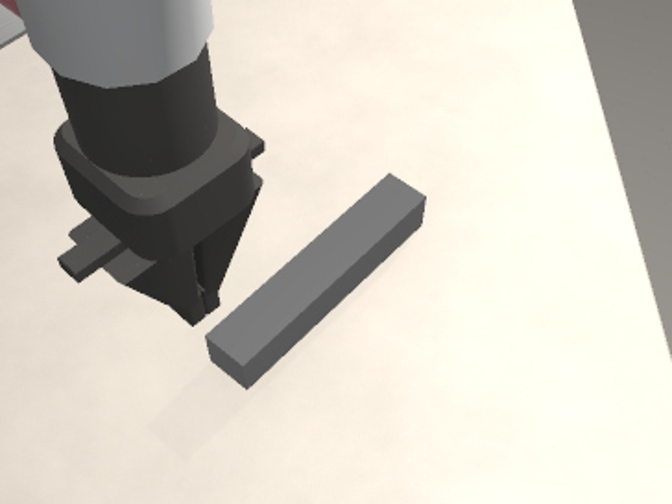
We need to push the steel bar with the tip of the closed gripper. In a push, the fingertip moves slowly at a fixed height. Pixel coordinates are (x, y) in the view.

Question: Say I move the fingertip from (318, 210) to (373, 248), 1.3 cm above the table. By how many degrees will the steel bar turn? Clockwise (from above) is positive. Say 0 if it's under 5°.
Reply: 24
